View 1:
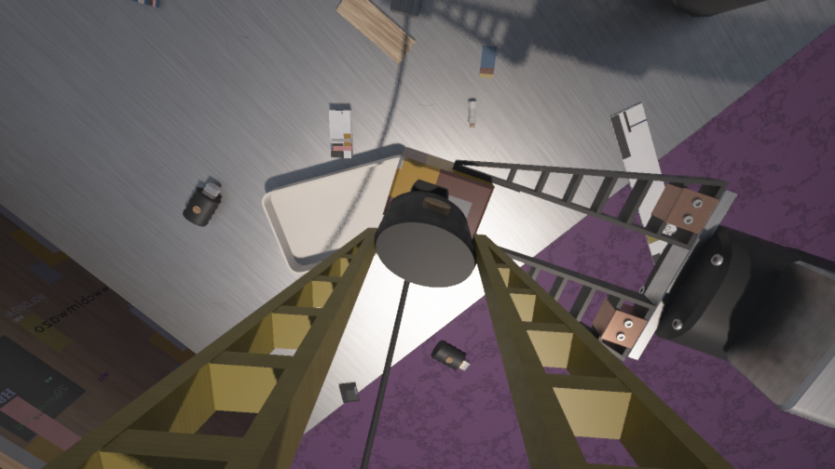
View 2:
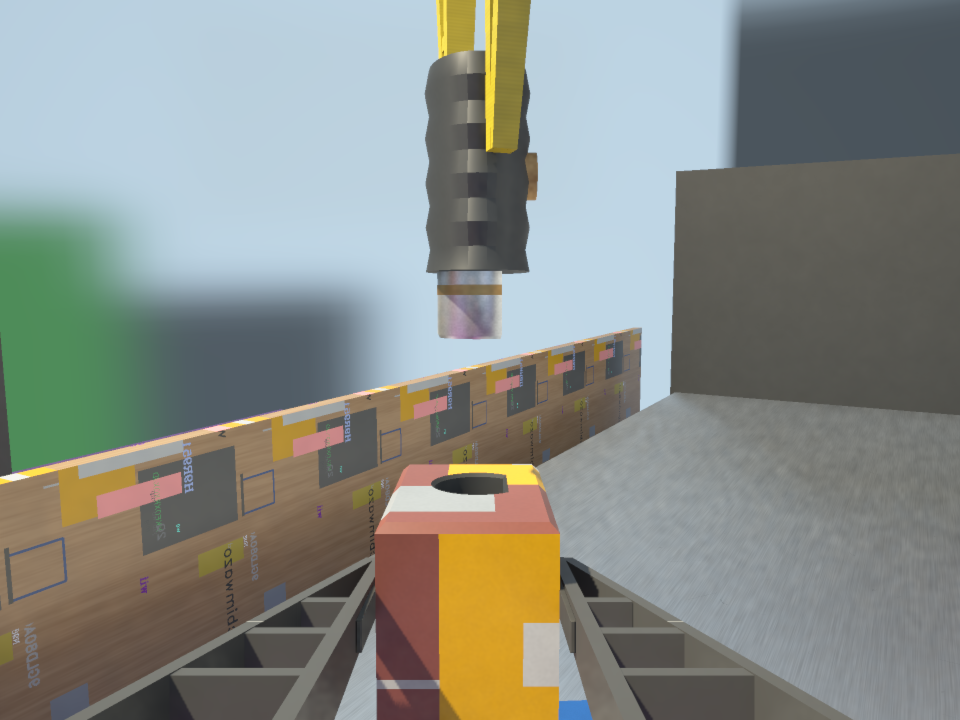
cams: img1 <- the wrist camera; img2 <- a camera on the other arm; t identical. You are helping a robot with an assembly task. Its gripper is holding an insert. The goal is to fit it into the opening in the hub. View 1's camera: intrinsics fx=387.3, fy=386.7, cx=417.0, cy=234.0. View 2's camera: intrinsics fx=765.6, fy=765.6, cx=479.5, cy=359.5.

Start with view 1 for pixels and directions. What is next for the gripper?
It's lined up and straight, so slide it straight in.
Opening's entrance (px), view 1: (429, 195)
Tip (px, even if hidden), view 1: (428, 210)
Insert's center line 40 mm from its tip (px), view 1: (425, 244)
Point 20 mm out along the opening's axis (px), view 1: (428, 205)
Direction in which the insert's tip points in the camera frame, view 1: [0.04, -0.31, 0.95]
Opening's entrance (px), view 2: (477, 483)
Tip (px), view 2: (477, 337)
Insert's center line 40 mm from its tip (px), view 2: (477, 124)
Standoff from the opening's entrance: 28.5 mm
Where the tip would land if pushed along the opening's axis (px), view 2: (477, 483)
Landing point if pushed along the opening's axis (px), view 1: (429, 195)
